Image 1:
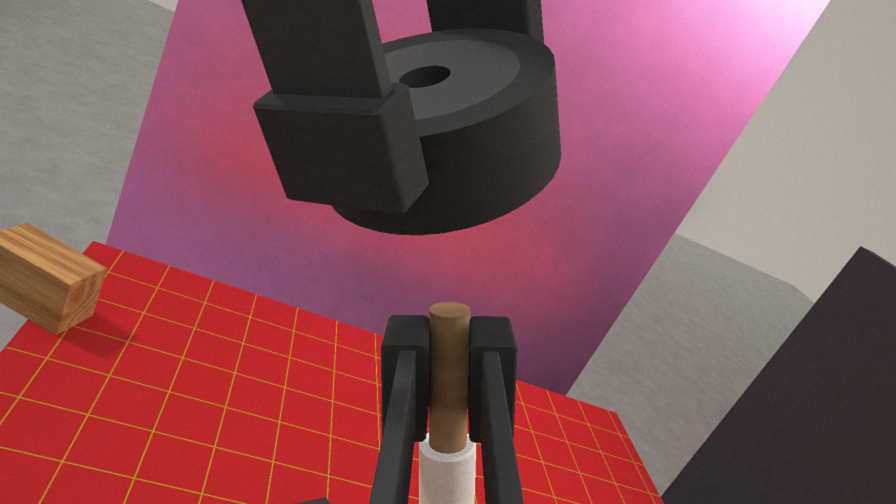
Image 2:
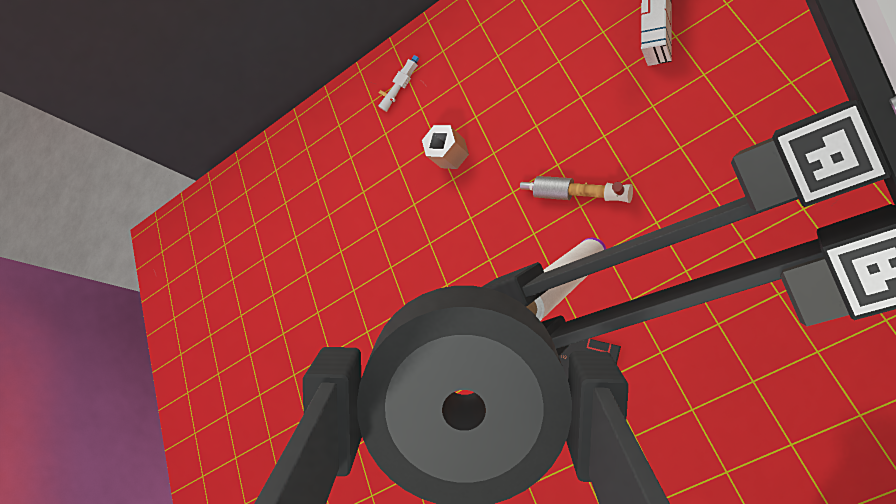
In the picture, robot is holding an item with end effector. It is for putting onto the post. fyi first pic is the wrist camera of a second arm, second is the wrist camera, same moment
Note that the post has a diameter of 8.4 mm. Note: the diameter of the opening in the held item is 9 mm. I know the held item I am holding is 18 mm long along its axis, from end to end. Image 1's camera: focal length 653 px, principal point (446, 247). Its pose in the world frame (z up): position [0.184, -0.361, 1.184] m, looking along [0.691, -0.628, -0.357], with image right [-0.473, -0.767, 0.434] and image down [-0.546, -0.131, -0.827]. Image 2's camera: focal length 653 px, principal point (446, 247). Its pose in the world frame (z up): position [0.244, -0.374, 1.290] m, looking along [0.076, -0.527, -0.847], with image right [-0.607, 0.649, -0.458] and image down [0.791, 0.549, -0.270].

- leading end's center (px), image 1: (442, 167)
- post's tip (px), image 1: (449, 309)
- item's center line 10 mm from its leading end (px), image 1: (433, 118)
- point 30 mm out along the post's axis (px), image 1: (451, 165)
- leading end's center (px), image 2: (464, 376)
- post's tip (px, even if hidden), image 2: (489, 337)
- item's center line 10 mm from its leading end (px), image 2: (464, 394)
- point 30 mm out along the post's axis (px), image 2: (444, 374)
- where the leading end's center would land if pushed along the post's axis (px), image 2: (507, 337)
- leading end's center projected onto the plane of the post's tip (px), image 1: (440, 318)

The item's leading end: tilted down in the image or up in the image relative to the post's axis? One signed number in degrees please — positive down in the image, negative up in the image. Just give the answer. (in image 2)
0

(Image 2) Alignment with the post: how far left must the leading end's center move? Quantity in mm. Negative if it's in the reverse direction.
5.1

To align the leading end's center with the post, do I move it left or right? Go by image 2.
left
